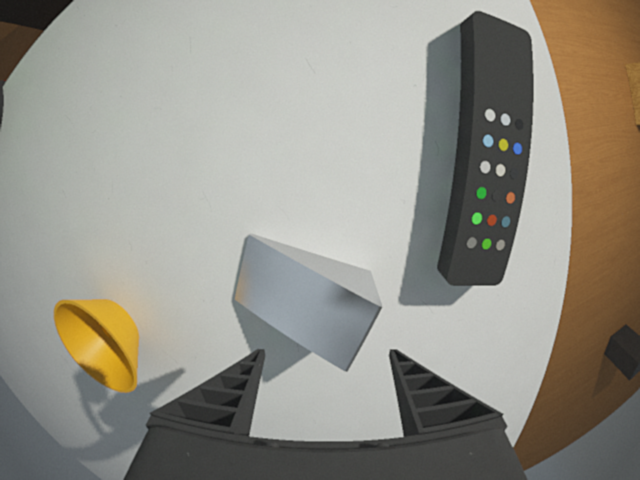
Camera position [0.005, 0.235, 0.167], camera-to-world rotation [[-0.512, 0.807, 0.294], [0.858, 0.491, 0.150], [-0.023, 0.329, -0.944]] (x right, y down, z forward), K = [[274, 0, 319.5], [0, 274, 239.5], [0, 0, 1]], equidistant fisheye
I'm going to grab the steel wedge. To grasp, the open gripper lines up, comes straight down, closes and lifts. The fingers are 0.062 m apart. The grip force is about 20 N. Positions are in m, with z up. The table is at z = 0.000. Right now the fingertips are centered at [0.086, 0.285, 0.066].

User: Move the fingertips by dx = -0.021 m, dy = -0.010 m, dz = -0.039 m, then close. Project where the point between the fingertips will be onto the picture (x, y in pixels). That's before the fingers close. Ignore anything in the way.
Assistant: [331, 277]

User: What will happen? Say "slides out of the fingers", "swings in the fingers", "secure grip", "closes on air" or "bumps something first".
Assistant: slides out of the fingers

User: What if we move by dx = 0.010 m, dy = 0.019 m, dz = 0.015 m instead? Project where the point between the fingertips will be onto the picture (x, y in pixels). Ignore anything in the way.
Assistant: [348, 400]

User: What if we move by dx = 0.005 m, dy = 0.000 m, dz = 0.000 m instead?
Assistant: [321, 360]

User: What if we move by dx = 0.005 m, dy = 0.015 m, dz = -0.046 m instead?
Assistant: [343, 320]

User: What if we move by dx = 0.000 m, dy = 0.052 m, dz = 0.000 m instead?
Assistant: [405, 384]
